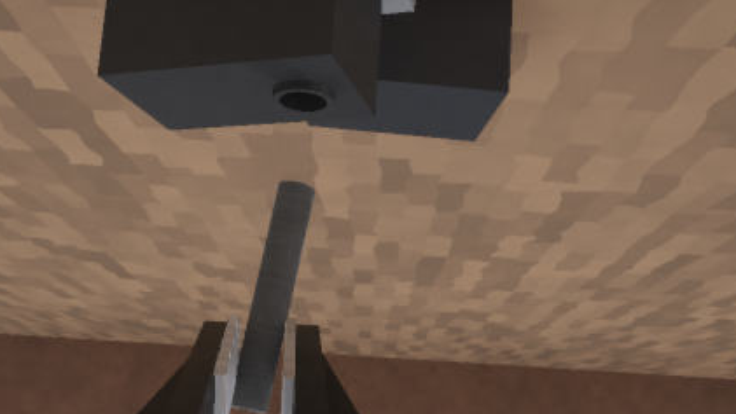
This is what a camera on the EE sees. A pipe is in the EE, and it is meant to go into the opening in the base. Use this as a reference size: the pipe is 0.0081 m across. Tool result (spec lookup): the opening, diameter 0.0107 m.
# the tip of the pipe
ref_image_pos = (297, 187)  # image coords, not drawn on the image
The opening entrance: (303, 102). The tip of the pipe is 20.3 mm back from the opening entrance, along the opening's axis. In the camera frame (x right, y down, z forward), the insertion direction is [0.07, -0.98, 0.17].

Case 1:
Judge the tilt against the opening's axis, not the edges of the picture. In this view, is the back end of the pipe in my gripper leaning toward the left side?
Yes
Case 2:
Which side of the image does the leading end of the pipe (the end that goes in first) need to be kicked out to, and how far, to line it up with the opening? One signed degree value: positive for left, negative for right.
8°
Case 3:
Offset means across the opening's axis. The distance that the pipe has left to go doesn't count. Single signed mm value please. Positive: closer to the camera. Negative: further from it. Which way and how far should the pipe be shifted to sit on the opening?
-1.6
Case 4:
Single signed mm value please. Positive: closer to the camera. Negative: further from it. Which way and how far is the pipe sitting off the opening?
1.6
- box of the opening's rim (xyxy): [279, 92, 327, 111]
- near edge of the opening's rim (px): (303, 92)
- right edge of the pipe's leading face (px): (315, 191)
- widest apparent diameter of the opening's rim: 48 px
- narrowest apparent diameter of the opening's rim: 19 px
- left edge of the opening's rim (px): (279, 100)
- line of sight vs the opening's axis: 67 degrees
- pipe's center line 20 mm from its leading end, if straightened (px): (290, 278)
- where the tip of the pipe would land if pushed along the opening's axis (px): (303, 99)
